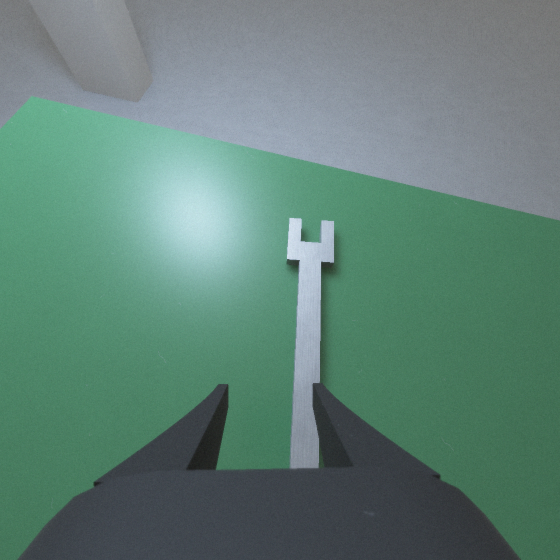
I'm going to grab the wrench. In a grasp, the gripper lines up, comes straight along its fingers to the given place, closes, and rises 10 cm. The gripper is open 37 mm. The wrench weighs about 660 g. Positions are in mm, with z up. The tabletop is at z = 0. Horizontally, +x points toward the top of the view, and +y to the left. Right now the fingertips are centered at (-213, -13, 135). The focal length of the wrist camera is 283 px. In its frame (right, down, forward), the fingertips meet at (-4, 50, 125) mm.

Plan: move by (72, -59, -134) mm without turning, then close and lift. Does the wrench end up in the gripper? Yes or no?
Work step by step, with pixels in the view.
Open fingertips: (313, 317) and (350, 317)
Their height above the table: 1 mm
Way in: a finger hits the wrench at (315, 326).
Answer: No

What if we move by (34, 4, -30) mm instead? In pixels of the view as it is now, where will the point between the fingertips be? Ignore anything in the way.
(264, 332)

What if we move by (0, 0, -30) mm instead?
(270, 395)

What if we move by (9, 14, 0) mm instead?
(240, 372)

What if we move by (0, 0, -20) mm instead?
(270, 394)

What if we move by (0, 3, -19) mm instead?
(264, 394)

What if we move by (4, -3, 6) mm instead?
(278, 384)

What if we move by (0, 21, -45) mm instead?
(234, 395)

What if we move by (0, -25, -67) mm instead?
(307, 395)
